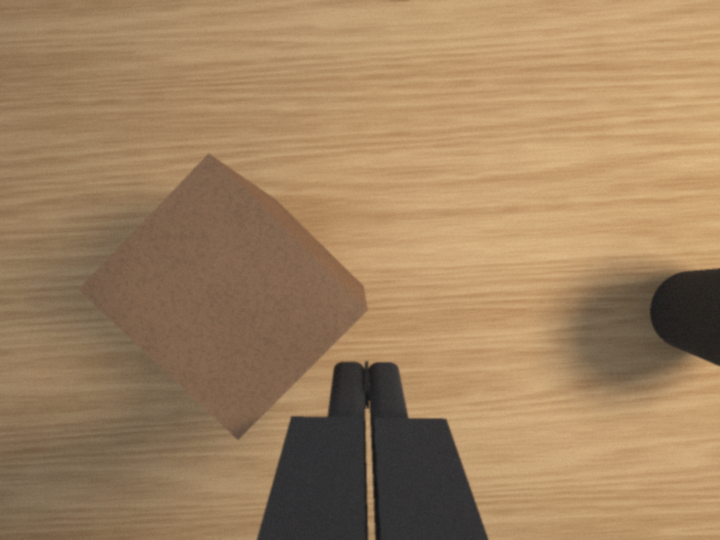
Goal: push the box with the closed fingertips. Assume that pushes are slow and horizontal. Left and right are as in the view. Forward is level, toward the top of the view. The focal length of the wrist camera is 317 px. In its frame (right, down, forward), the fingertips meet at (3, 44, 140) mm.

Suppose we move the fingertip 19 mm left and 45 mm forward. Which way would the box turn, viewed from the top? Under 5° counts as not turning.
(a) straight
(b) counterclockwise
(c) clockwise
b

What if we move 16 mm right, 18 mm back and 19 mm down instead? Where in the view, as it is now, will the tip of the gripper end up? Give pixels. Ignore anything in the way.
(396, 391)

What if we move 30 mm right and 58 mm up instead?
(489, 449)

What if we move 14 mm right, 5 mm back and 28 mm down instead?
(391, 360)

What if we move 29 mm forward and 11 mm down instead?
(365, 300)

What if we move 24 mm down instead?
(365, 353)

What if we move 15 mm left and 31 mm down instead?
(336, 349)

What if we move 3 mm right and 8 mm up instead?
(373, 376)
